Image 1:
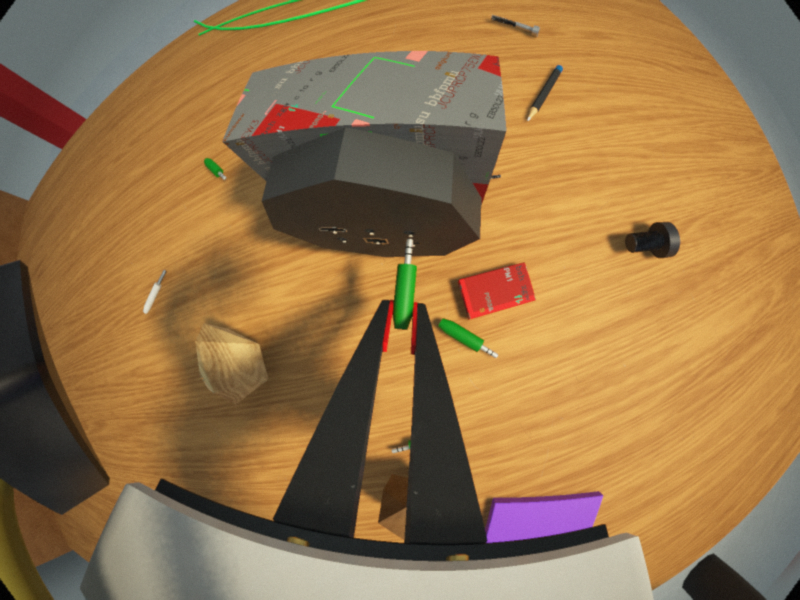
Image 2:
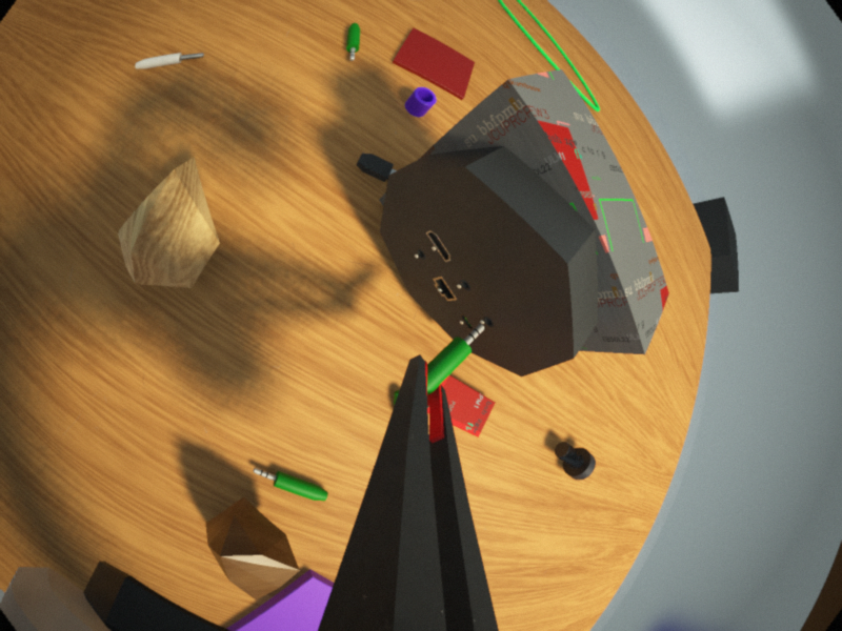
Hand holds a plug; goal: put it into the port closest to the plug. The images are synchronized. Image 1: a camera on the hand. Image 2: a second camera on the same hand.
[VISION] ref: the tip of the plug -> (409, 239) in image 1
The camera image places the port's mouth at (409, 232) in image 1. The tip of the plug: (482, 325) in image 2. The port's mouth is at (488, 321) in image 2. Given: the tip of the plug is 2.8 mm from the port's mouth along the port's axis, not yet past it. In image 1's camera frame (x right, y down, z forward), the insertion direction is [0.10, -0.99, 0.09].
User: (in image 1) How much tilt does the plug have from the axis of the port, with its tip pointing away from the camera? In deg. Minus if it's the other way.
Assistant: 0

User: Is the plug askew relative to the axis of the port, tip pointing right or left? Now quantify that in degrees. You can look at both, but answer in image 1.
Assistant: 0°

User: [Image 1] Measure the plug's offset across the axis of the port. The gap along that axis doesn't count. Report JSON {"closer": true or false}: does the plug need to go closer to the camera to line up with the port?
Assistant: {"closer": true}

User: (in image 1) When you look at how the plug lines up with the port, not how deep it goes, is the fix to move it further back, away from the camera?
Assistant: No
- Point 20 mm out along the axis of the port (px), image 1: (405, 270)
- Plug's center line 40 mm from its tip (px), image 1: (402, 316)
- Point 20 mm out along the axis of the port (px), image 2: (460, 350)
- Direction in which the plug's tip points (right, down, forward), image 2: [0.70, -0.61, 0.37]
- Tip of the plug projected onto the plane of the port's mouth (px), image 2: (485, 322)
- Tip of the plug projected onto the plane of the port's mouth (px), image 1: (410, 234)

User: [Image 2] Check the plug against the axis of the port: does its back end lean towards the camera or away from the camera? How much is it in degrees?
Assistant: 0°
